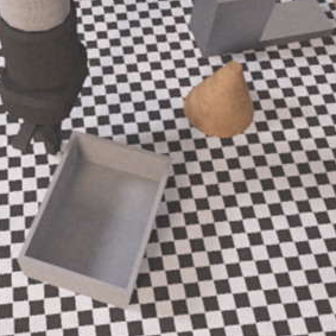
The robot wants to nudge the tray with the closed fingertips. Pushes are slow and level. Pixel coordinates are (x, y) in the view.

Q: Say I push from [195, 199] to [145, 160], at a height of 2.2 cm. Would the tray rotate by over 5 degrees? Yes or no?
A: Yes
